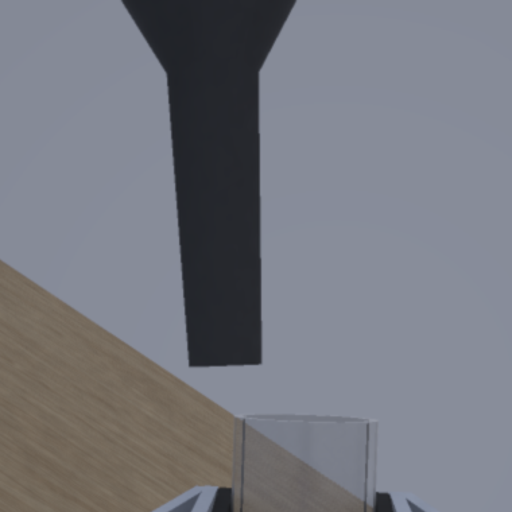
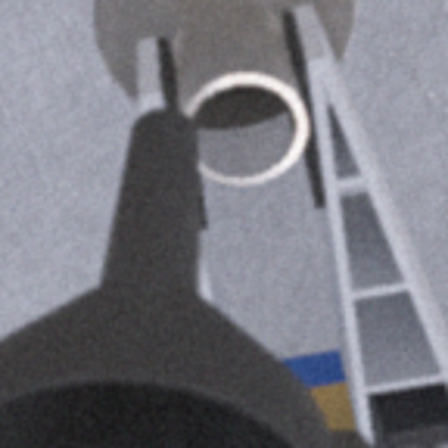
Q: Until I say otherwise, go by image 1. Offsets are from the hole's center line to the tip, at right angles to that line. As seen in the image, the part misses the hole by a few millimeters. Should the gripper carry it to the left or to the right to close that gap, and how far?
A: To the right, 13 mm
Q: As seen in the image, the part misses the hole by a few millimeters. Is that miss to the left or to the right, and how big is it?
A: To the left, 13 mm
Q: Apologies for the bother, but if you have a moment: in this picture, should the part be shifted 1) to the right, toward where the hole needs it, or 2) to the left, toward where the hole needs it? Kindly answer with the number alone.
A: 1
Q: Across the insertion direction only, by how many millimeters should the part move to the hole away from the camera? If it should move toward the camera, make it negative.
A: -7 mm
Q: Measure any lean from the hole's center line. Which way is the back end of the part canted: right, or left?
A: It's canted left.
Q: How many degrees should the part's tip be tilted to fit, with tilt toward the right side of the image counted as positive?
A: -4°
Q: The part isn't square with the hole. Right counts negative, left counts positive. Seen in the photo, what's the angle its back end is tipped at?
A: 4°
